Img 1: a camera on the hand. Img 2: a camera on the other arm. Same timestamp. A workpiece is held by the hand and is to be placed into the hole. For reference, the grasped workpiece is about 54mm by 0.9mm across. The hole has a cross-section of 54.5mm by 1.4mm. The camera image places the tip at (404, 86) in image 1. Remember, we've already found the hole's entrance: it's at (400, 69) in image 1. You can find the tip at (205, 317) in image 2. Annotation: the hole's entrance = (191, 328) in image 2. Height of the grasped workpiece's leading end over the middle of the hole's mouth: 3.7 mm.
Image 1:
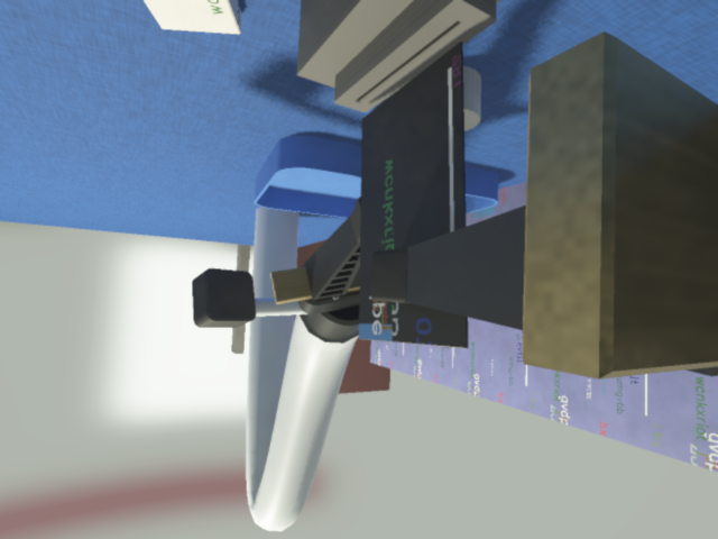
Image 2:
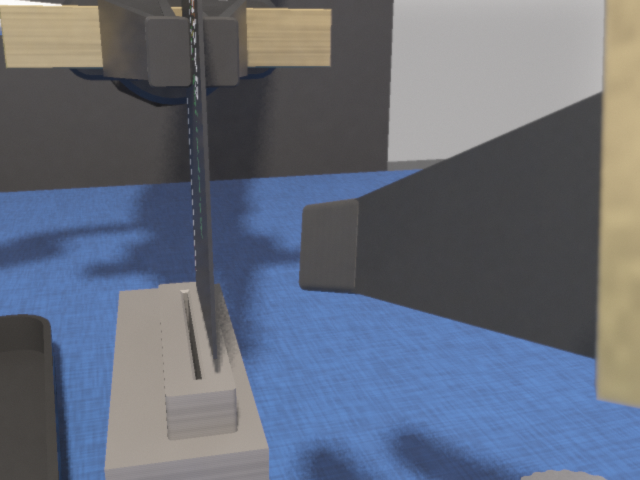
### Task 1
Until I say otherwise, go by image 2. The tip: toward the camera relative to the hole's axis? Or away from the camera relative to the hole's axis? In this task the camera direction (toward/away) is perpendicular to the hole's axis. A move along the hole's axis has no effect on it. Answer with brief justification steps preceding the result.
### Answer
Image 2: tip at (205, 317), hole at (191, 328)
Image 1: tip at (404, 86), hole at (400, 69)
Let g be the gap along the axis, d the offset away from image 2's camera, and s the offset to the right in image 2
s ≈ 3.7 mm
In image 2 it looks 2.5 mm out along the axis: 0.91 g + 0.41 d = 2.5
In image 1 it looks 5.2 mm out along the axis: 0.86 g - 0.39 d + 0.31 s = 5.2
Solving: g = 3.7 mm, d = -2.2 mm
Answer: toward
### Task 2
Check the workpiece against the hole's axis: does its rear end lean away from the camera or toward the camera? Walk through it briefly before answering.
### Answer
Tip at (205, 317)
50 mm back along its center line: (195, 118)
If it were straight, that would be at (196, 120)
The difference has a component of 1.5 px away from the camera
At about 0.55 px/mm, that's 1.5 / 0.55 = 2.7 mm
Its rear end leans asin(2.7 / 50) = 3° that way, so its tip points toward the camera
Answer: away
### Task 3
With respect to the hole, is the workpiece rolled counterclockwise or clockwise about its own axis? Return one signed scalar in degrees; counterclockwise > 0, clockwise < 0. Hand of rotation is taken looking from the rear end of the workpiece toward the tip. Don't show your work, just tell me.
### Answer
0
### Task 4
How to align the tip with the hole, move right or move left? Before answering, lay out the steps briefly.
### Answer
Tip at (205, 317), hole at (191, 328)
Gap along the axis ≈ 3.7 mm
Pushed straight in, it lands at (205, 330)
Its miss has a component of 14.6 px right
Scale that way ≈ 3.95 px/mm
Offset = 14.6 / 3.95 = 3.7 mm
Answer: left
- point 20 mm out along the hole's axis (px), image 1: (398, 127)
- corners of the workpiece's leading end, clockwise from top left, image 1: (363, 117), (457, 43), (459, 44), (365, 117)
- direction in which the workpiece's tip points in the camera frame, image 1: [0.01, -0.99, 0.12]
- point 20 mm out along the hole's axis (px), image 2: (187, 254)
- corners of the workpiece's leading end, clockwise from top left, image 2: (196, 287), (199, 287), (216, 356), (212, 357)
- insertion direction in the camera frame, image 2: [-0.01, 0.96, 0.30]
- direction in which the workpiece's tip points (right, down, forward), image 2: [0.00, 0.97, 0.24]
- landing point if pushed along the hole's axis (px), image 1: (404, 75)
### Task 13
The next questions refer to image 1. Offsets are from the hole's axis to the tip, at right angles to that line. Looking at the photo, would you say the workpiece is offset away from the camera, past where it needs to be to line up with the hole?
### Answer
Yes
